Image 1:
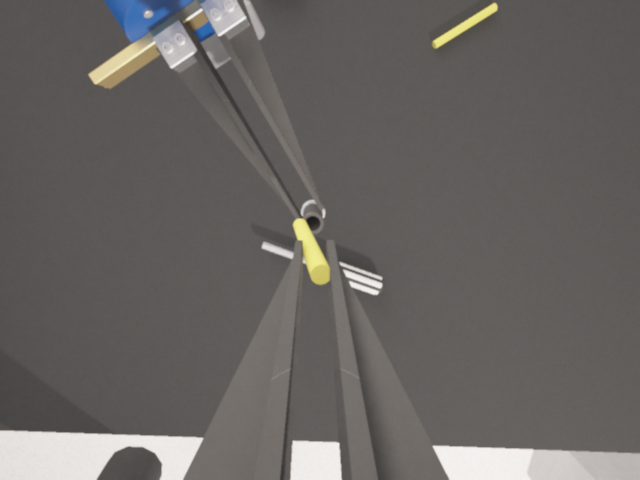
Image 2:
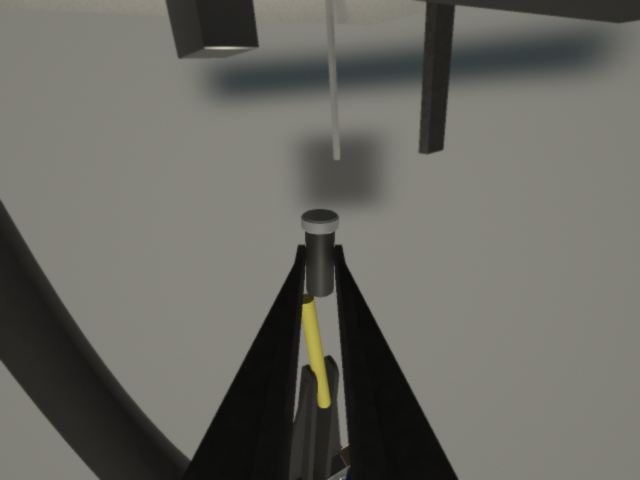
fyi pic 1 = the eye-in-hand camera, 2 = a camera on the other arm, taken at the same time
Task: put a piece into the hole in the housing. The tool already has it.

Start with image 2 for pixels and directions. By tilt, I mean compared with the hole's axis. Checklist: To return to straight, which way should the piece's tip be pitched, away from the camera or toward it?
The tip should be pitched 4° away from the camera.
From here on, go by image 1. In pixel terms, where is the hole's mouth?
(312, 223)
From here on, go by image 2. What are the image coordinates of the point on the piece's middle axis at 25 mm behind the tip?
(313, 338)
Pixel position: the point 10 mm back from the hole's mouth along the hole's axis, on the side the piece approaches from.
(320, 307)
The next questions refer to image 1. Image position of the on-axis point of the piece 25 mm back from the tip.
(305, 237)
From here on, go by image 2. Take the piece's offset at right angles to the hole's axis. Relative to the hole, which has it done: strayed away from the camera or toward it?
toward
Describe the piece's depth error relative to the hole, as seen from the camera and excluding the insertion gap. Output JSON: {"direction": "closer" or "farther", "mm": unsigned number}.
{"direction": "closer", "mm": 3.0}
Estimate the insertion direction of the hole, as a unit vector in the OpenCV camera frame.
[0.00, -0.91, -0.42]
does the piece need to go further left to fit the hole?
no
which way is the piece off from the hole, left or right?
left
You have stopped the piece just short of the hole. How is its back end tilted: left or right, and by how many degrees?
Right, 7°
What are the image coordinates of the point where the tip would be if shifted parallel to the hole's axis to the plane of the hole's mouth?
(305, 293)
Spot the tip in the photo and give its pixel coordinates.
(305, 298)
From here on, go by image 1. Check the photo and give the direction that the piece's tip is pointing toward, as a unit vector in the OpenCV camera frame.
[-0.15, -0.27, 0.95]
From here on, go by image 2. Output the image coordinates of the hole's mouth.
(320, 289)
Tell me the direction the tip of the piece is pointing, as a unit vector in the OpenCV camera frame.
[-0.12, -0.86, -0.49]
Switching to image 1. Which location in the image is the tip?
(300, 225)
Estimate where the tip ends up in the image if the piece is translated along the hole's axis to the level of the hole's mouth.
(300, 224)
